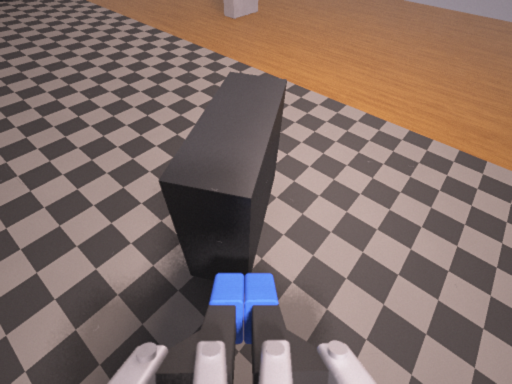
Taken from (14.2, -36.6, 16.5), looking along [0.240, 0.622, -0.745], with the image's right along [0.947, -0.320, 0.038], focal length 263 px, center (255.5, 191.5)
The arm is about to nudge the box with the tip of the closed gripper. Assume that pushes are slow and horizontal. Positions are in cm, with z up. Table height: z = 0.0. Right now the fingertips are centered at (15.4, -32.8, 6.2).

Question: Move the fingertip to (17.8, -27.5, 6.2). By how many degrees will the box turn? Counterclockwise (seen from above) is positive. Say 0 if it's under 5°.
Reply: 9
